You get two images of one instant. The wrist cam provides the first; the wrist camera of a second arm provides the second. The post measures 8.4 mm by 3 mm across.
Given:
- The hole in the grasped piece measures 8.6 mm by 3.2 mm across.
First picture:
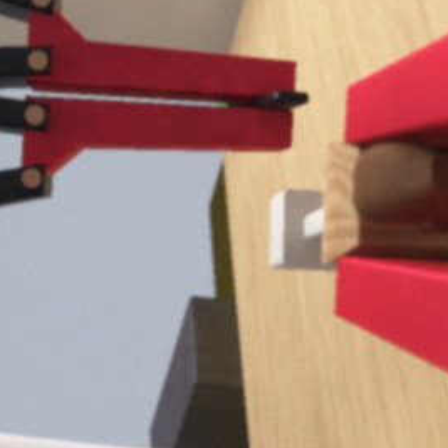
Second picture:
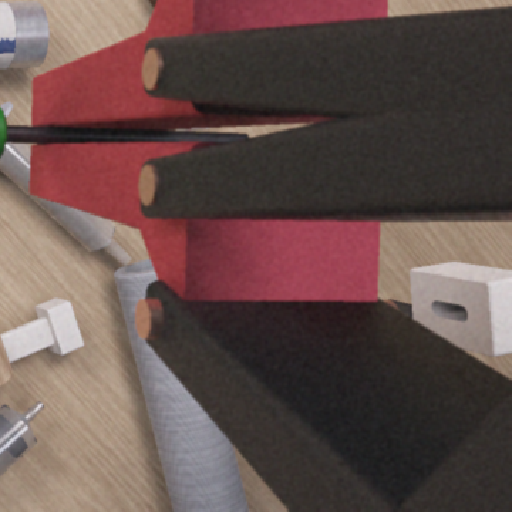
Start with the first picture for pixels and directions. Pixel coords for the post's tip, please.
[292, 97]
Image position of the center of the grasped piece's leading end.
[319, 235]
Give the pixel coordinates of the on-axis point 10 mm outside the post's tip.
[303, 92]
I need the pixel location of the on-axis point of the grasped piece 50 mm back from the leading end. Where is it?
[413, 196]
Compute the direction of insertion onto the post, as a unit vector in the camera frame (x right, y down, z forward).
[-0.13, -0.01, 0.99]
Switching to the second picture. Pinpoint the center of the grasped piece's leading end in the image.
[449, 310]
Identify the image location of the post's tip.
[239, 141]
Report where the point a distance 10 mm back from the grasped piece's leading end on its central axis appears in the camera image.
[493, 302]
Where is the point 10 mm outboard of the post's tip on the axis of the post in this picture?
[288, 142]
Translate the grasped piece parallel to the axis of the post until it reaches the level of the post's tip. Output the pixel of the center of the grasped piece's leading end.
[246, 314]
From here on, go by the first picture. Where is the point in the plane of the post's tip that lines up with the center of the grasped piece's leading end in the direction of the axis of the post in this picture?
[269, 230]
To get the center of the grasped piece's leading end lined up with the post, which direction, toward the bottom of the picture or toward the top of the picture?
Up
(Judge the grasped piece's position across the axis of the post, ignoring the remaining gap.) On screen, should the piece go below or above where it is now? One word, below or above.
above
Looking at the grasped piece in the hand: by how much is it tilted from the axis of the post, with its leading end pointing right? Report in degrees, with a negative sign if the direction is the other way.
0
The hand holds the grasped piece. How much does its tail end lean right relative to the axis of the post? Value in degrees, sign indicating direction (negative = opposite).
0
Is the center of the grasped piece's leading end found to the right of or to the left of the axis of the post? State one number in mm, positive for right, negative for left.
-5.4
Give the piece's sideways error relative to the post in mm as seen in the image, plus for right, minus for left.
-5.4 mm
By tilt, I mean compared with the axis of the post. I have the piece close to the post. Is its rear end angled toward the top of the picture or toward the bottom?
Top
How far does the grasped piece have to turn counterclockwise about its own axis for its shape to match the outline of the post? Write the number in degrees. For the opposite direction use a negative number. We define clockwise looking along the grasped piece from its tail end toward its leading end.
0
